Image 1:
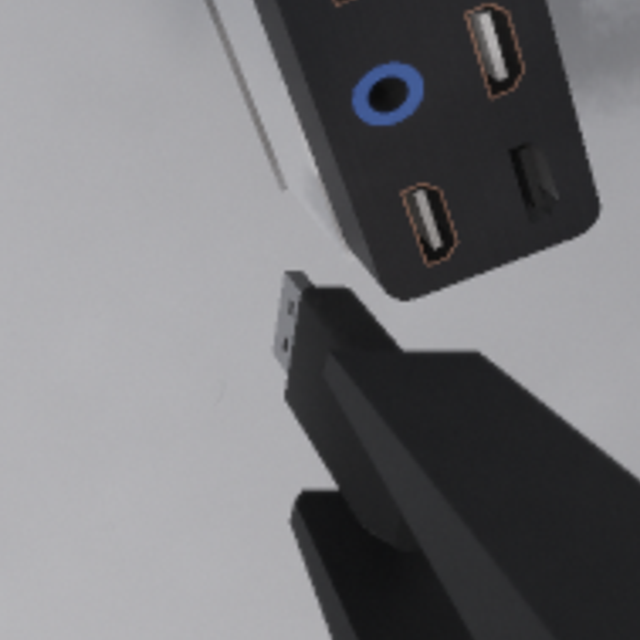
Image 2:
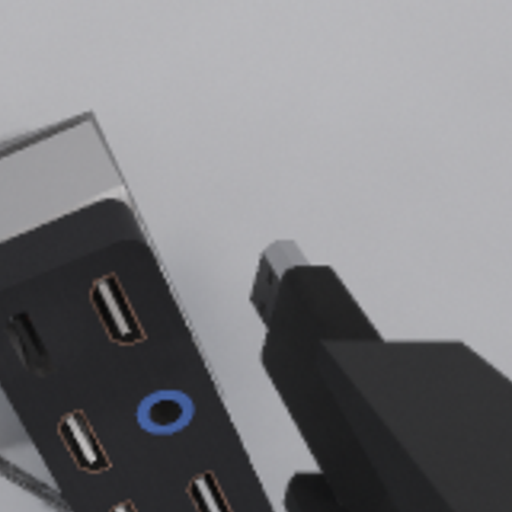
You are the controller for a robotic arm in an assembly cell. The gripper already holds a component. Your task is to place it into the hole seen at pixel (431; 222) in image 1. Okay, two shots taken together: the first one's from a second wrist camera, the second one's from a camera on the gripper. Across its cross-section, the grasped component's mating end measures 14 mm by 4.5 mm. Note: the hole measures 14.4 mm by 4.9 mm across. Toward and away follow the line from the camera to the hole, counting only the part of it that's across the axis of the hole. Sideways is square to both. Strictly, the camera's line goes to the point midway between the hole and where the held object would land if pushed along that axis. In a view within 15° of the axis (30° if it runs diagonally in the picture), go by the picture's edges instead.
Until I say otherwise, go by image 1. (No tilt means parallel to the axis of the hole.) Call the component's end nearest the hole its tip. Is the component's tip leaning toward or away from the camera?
It's leaning away from the camera.
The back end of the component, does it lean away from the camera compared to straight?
No
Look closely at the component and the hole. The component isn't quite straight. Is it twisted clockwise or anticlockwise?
clockwise
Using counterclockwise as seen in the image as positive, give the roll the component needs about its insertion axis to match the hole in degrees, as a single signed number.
27.3
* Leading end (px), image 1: [292, 311]
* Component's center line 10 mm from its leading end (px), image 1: [319, 349]
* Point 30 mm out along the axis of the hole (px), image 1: [559, 351]
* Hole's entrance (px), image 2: [115, 312]
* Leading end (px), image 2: [269, 274]
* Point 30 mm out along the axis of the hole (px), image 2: [169, 446]
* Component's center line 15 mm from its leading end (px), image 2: [312, 343]
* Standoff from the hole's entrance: 6 mm
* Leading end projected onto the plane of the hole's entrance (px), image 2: [254, 252]
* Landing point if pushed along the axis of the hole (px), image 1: [277, 287]
